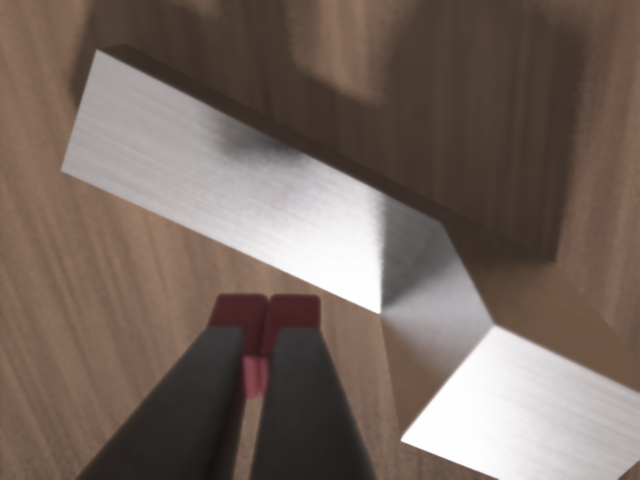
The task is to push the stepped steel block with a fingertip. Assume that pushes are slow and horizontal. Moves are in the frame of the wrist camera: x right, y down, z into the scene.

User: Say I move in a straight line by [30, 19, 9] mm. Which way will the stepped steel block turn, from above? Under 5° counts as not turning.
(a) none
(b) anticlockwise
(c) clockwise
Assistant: b

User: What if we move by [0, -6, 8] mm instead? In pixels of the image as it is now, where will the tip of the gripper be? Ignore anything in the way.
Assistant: [273, 279]
